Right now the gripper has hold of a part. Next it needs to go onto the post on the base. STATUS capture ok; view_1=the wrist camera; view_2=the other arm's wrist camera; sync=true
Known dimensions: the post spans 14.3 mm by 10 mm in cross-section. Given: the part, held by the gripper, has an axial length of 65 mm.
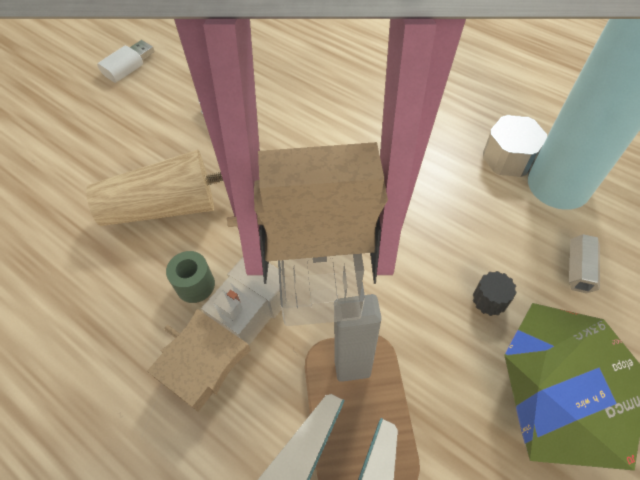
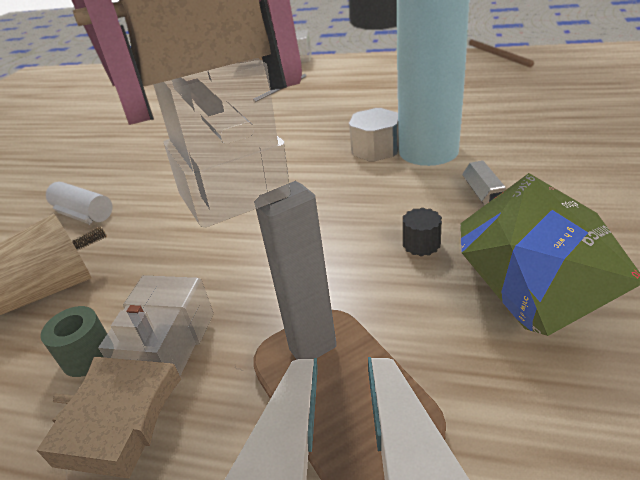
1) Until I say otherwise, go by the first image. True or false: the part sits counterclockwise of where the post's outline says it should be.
False.
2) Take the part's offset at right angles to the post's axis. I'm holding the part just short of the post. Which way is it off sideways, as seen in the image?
Left.
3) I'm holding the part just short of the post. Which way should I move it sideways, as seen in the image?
Right.
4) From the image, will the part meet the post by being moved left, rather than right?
No
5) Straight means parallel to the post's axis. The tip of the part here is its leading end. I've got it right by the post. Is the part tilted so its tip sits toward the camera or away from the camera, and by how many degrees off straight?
Tip away from the camera, 2.1°
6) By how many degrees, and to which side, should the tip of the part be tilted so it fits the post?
1.8° to the right
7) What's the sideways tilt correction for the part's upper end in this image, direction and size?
Left, 1.8°
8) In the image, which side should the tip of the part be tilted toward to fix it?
Right
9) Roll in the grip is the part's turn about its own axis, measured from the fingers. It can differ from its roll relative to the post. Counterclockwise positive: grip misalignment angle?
+5.5°
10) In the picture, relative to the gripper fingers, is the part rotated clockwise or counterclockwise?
It's rotated counterclockwise.
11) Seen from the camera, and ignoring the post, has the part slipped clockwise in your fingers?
No
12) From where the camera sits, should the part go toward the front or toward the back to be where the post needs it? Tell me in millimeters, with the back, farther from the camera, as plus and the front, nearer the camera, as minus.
-4.0 mm
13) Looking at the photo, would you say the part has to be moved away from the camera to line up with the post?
No
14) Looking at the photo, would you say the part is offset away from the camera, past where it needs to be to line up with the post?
Yes
